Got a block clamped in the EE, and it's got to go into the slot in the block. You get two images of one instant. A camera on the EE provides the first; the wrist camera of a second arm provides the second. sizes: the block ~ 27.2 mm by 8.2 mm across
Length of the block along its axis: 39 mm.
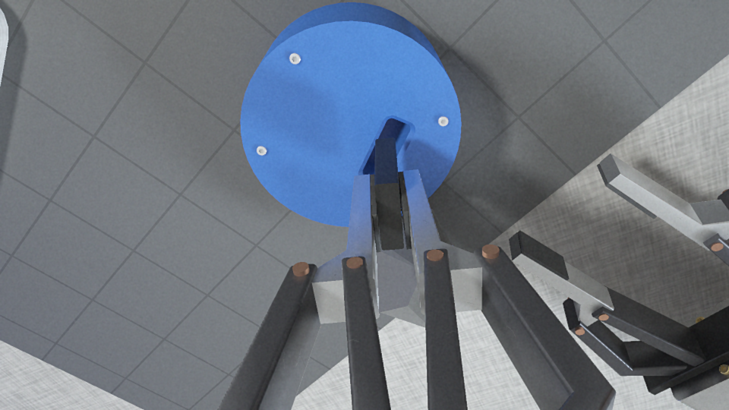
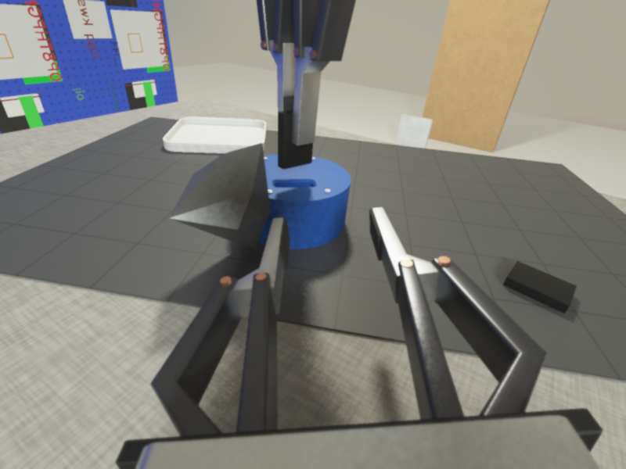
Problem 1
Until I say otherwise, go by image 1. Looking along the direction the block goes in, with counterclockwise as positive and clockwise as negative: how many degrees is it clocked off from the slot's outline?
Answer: 30°
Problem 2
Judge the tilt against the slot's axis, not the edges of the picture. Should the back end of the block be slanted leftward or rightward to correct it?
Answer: It should be slanted rightward.
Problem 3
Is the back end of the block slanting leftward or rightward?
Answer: It slants leftward.
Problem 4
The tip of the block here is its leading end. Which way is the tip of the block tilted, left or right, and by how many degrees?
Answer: Right, 2 degrees
